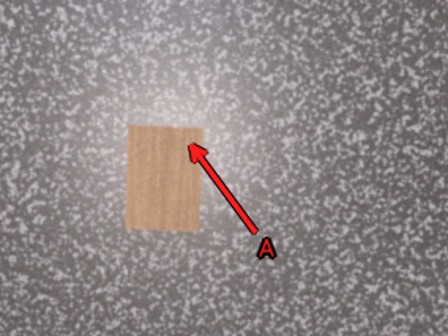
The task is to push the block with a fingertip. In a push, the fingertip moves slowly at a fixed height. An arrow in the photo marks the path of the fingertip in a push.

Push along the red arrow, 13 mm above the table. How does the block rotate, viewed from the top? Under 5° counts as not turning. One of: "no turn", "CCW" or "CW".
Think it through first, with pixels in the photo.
The push goes from [254, 231] to [192, 146].
In the photo, it goes mostly up.
The center of mass is at [164, 177].
The push's line passes right of the center of mass.
Pushing up, right of the center of mass, turns it counterclockwise.
Answer: CCW
